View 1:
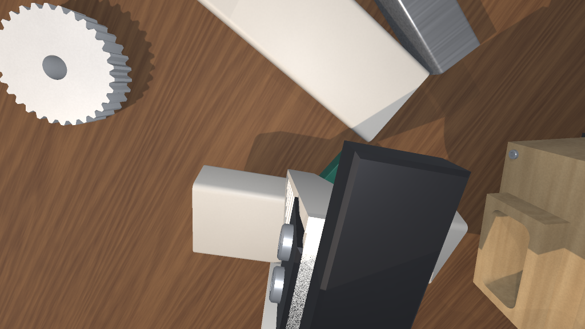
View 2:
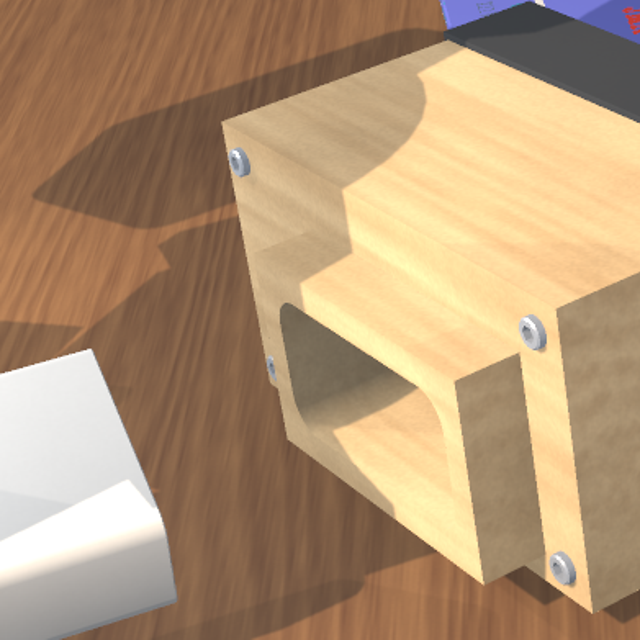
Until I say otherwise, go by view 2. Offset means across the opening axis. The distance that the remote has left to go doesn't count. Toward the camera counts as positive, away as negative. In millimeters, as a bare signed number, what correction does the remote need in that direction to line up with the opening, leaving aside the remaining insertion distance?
8.8
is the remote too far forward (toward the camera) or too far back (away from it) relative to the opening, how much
too far back, 8.8 mm
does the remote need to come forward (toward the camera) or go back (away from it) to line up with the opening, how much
forward, 8.8 mm
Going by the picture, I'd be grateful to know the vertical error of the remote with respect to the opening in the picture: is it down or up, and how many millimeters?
Up, 5.6 mm
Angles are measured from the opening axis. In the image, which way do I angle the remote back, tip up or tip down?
Tip up
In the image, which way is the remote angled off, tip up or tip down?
Tip down
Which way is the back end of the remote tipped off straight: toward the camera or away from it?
The back end is tipped away from the camera.
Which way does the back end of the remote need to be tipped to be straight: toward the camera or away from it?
The back end needs to be tipped toward the camera.
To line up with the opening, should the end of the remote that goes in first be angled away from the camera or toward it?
away
